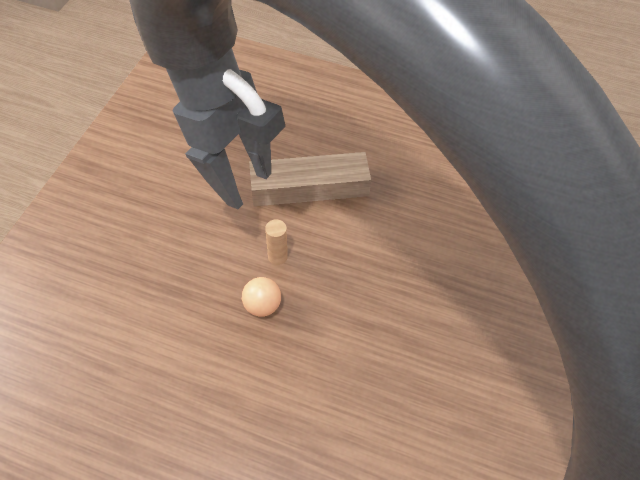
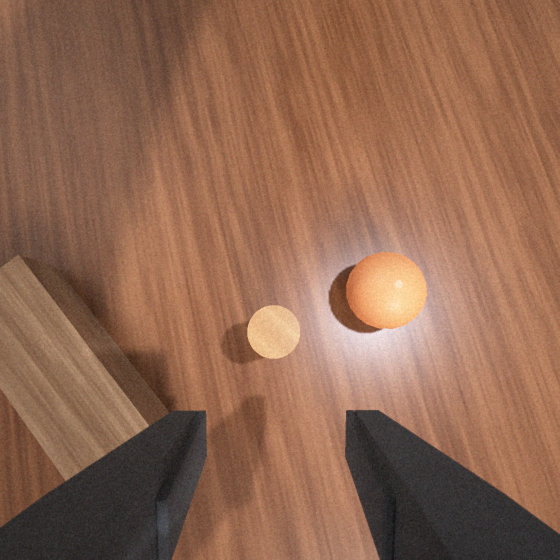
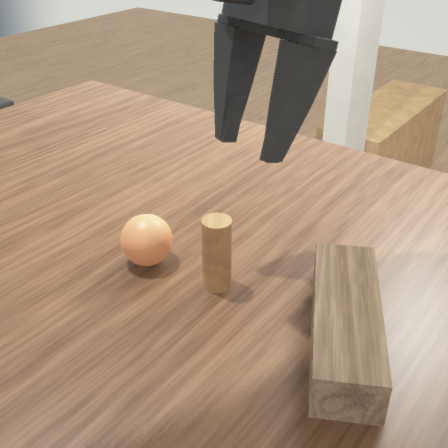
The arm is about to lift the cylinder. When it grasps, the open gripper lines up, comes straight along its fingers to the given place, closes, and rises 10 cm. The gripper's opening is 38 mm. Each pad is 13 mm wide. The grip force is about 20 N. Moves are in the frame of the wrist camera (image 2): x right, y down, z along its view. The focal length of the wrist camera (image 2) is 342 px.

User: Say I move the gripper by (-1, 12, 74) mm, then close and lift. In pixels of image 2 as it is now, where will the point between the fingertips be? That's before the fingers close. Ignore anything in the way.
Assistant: (275, 389)

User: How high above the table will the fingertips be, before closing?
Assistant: 27 mm

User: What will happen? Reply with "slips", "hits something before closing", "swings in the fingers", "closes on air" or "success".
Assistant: closes on air

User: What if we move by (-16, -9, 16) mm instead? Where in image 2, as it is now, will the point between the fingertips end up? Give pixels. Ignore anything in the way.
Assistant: (225, 383)

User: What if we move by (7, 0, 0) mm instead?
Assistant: (301, 433)

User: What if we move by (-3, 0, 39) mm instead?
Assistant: (270, 388)

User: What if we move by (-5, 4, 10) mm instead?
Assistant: (260, 430)

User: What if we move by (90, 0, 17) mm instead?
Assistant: (554, 409)

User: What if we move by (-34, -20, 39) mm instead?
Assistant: (188, 337)

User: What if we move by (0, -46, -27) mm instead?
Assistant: (274, 262)
